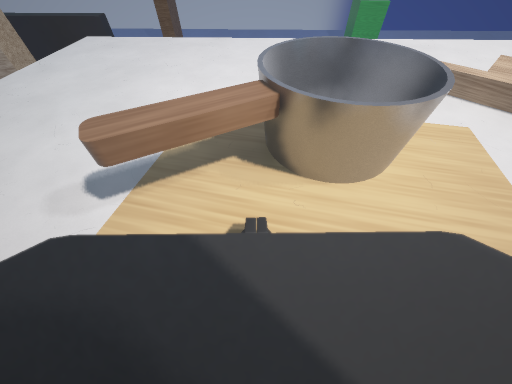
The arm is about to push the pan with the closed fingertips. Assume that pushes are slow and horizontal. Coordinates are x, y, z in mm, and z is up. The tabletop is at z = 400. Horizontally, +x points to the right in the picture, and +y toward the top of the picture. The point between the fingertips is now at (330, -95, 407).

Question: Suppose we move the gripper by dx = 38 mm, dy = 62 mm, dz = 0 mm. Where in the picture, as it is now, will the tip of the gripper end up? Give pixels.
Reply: (307, 155)

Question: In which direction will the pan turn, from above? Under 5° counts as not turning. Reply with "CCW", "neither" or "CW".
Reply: neither

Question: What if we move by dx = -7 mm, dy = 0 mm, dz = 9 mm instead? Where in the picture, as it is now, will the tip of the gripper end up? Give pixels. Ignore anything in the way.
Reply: (243, 219)

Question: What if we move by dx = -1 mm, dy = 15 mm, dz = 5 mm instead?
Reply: (255, 201)

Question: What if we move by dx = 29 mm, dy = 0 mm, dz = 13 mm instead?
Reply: (313, 214)
